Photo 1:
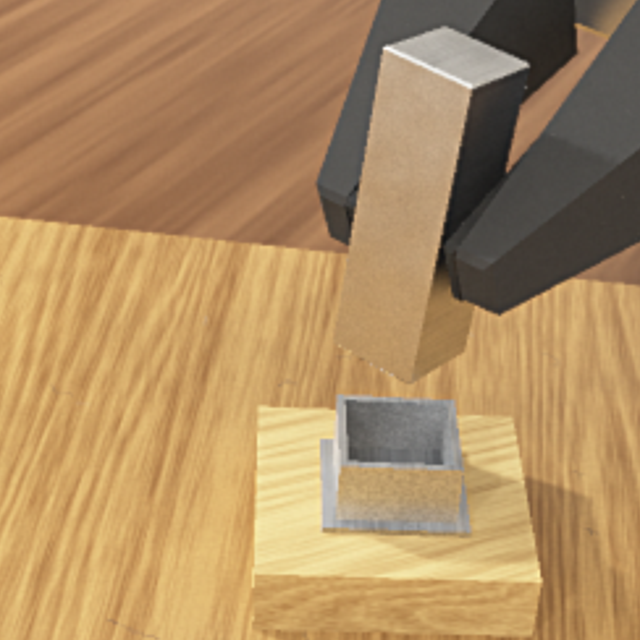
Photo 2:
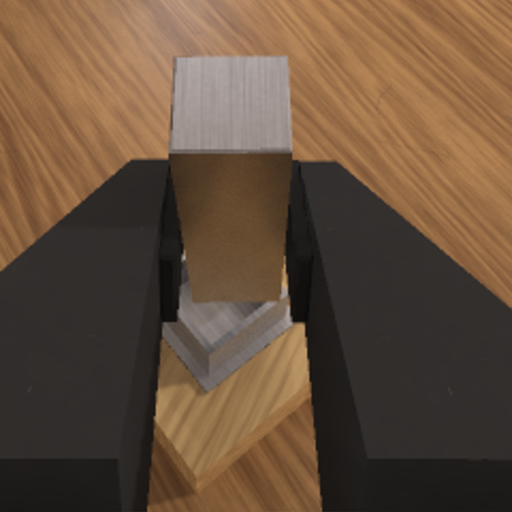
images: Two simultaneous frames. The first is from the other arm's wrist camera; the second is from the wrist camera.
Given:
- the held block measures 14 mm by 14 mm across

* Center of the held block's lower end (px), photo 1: (399, 349)
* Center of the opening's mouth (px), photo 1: (399, 432)
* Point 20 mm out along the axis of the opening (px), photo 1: (410, 318)
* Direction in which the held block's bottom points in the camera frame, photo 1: [-0.20, 0.78, 0.59]
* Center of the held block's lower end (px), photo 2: (236, 262)
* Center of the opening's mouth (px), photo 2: (218, 285)
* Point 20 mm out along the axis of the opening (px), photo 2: (220, 228)
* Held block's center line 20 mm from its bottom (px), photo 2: (234, 204)
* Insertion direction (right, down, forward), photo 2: [-0.04, 0.64, 0.77]
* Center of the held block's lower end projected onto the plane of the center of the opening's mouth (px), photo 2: (233, 296)
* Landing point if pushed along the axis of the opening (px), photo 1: (392, 418)

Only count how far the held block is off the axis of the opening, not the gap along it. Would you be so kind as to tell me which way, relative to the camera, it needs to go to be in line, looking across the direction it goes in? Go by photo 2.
Away from the camera

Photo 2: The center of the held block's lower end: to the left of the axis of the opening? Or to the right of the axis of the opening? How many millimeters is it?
2.9 mm right

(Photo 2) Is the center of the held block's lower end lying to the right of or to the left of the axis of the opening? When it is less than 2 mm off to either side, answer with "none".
Right

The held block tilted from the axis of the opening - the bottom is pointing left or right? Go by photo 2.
Right

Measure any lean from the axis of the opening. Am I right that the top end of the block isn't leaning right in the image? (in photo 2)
Yes

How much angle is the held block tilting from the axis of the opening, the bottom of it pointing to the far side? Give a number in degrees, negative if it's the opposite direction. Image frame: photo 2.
4

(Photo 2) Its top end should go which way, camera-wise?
Away from the camera.
